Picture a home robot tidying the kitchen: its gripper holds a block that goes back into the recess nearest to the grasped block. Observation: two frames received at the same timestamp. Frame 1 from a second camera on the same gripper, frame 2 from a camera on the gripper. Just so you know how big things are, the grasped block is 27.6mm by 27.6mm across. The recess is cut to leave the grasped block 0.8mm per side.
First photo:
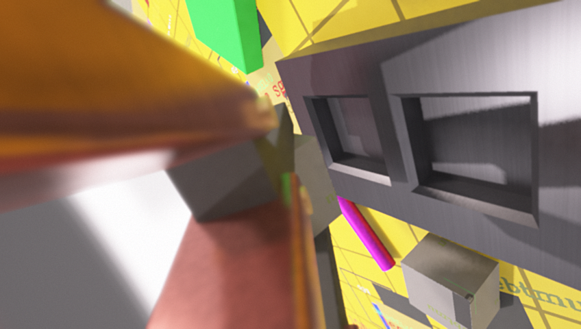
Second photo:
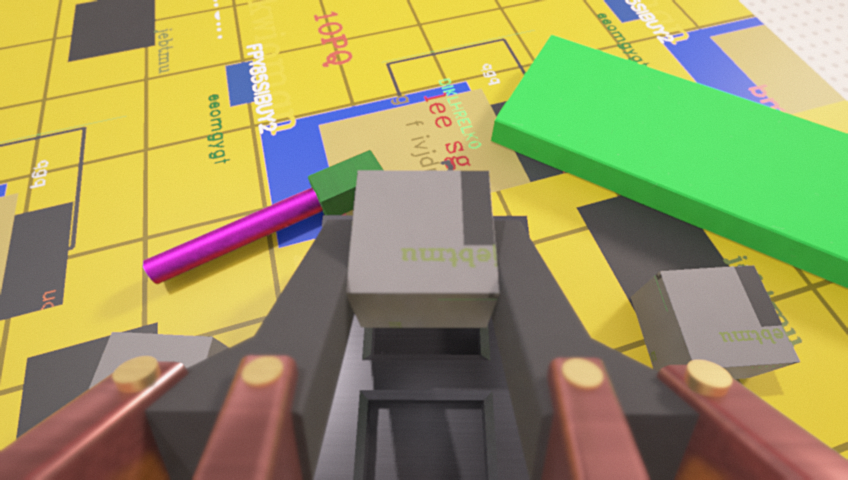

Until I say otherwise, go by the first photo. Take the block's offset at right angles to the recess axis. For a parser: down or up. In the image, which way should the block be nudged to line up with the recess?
up
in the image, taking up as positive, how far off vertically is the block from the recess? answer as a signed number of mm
-1 mm
